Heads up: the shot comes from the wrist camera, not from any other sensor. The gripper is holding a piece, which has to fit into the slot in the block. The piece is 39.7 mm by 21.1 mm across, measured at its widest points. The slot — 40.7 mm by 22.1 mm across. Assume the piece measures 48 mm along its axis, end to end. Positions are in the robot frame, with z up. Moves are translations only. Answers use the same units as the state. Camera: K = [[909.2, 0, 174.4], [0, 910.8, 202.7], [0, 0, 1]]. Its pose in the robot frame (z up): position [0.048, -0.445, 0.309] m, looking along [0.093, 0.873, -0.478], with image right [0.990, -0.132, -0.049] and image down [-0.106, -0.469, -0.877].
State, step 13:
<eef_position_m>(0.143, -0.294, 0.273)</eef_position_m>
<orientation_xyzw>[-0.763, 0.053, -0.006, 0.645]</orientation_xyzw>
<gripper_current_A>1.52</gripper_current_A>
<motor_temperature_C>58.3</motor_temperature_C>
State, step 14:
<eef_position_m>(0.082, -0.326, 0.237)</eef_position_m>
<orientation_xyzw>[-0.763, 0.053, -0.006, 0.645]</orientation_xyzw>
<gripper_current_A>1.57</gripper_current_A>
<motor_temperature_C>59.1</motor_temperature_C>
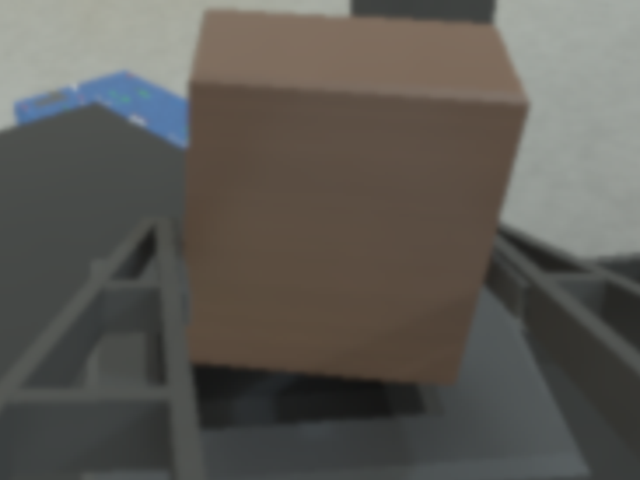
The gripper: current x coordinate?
0.082
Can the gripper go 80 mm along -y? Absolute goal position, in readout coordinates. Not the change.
(0.082, -0.406, 0.237)
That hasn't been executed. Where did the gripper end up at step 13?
(0.143, -0.294, 0.273)
